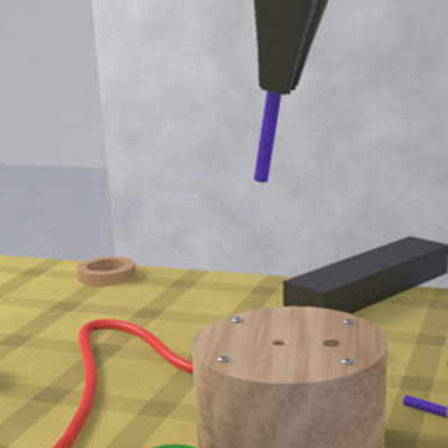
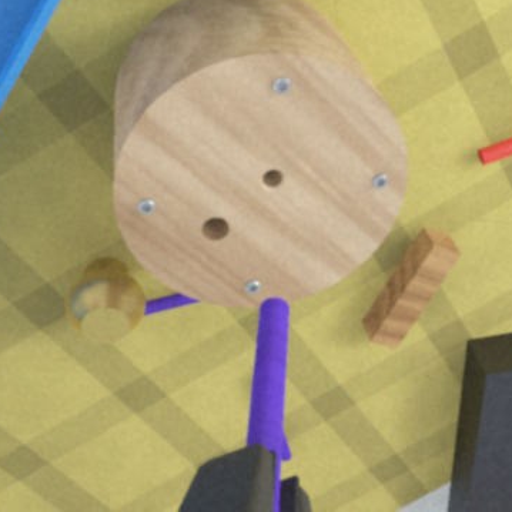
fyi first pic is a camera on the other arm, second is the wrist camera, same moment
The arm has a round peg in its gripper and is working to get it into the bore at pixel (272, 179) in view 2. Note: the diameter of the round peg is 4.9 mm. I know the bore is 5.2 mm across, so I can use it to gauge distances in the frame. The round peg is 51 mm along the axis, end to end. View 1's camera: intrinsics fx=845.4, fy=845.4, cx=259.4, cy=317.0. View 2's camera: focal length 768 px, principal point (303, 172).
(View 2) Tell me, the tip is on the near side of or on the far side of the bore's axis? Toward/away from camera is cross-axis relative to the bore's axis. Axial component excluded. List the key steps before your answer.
View 2: tip at (274, 308), bore at (272, 179)
View 1: tip at (260, 180), bore at (279, 342)
Let g be the gap along the axis, d the offset away from view 2's camera, and s the offset to the right in view 2
s ≈ -6.7 mm
In view 2 it looks 20.2 mm out along the axis: 0.54 g + 0.84 d + 0.03 s = 20.2
In view 1 it looks 54.3 mm out along the axis: 0.92 g + 0.33 d + 0.22 s = 54.3
Solving: g = 67.5 mm, d = -19.1 mm
Answer: near side
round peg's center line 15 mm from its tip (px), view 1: (267, 136)
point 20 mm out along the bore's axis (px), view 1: (278, 293)
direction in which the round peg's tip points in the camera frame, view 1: [-0.15, 0.86, 0.49]
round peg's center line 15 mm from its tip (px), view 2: (269, 378)
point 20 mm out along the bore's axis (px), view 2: (286, 224)
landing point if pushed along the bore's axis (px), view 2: (227, 122)
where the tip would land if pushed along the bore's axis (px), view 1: (265, 363)
